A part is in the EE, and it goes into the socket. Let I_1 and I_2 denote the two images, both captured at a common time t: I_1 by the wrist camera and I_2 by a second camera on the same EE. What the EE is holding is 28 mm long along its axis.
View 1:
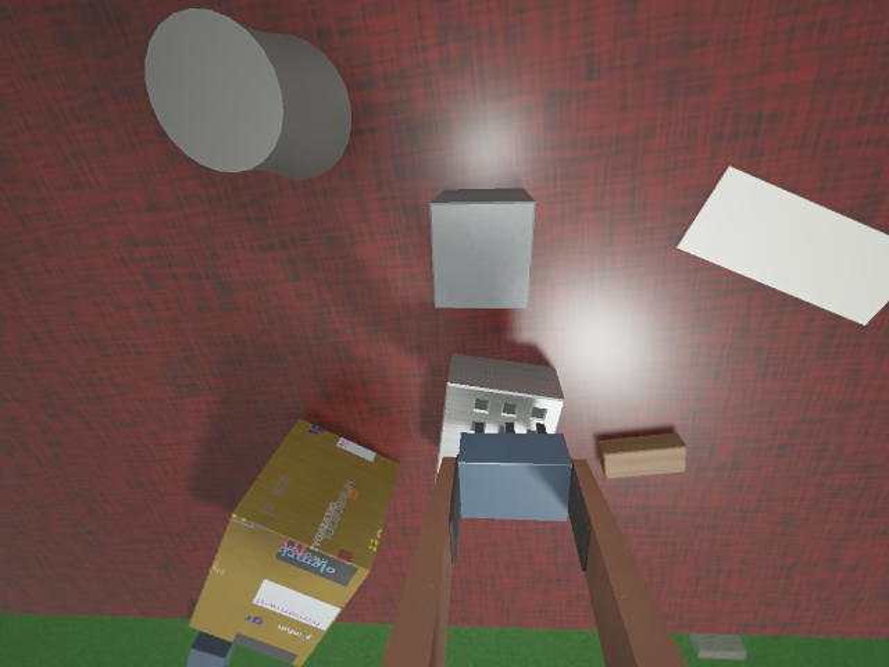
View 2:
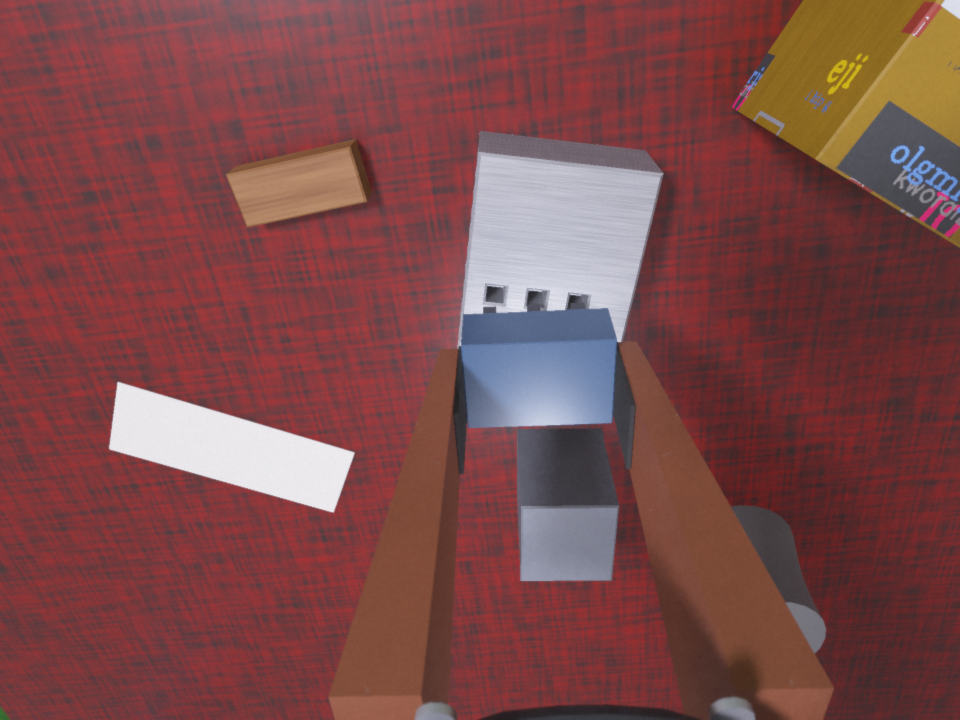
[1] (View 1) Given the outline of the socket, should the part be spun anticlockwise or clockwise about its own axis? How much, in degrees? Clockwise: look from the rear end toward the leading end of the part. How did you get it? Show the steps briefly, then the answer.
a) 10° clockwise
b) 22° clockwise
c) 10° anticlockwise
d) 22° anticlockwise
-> Across its leading end, its midline runs from (475, 437) to (544, 438)
Matched to the socket, that would run from (475, 433) to (543, 443)
So it's rolled about 10° anticlockwise
Answer: a

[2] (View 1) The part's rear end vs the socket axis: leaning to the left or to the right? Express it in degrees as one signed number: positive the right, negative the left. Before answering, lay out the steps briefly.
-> Leading end at (509, 438)
20 mm back along its center line: (512, 474)
If it were straight, that would be at (512, 476)
The difference has a component of 0.3 px to the right
At about 2.81 px/mm, that's 0.3 / 2.81 = 0.1 mm
Its rear end leans asin(0.1 / 20) = 0° that way
Answer: 0

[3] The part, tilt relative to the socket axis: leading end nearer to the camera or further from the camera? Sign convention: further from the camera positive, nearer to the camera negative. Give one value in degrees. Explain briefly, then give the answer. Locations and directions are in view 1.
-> If it were straight, the part would be seen about 41° from end-on
It's seen about 39° from end-on
Its rear end leans 41 - 39 = 2° nearer to the camera, so its leading end points further from the camera
Answer: 2

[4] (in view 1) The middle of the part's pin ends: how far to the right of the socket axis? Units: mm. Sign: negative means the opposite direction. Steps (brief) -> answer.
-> Leading end at (509, 438), socket at (507, 421)
Gap along the axis ≈ 9.3 mm
Pushed straight in, it lands at (508, 423)
Its miss has a component of 0.8 px to the right
Scale that way ≈ 2.36 px/mm
Offset = 0.8 / 2.36 = 0.3 mm
Answer: 0.3

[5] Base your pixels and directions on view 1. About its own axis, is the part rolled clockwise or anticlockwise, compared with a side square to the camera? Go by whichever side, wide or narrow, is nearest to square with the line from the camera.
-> Clockwise

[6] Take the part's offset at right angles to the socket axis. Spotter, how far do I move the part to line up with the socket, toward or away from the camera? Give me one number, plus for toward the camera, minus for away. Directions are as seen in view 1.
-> +1.2 mm
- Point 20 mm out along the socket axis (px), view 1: (509, 455)
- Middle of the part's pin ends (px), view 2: (533, 329)
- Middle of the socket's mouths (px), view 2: (533, 318)
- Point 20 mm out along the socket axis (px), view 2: (537, 351)
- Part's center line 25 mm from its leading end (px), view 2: (538, 378)
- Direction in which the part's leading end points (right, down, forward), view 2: [0.02, -0.53, 0.85]
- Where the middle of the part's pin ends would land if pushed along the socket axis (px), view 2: (532, 314)

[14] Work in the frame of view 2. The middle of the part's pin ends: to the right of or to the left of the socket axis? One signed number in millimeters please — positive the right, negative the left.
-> -0.3
